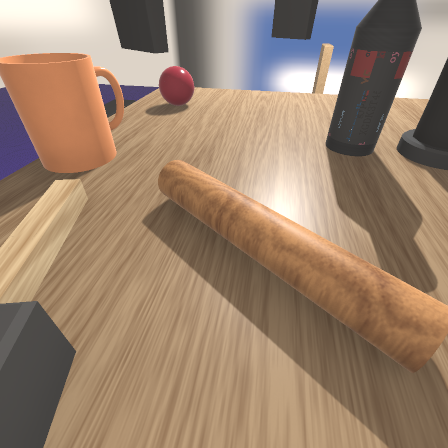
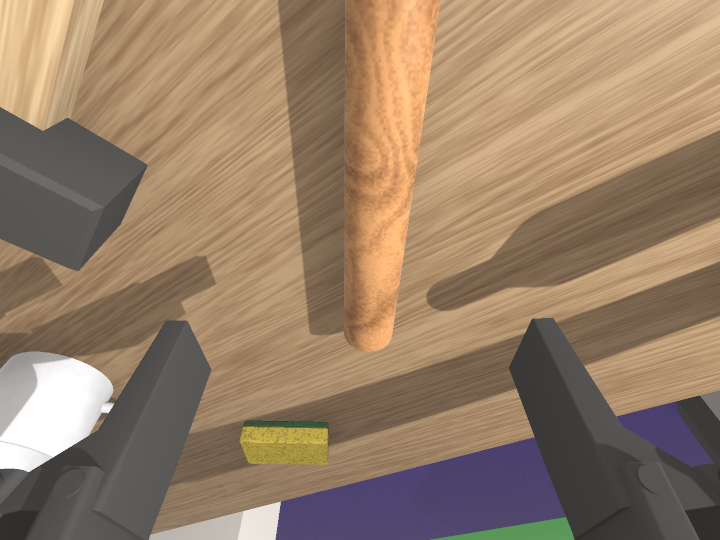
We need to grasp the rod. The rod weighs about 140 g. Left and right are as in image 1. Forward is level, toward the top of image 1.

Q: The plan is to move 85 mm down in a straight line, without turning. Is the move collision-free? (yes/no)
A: yes
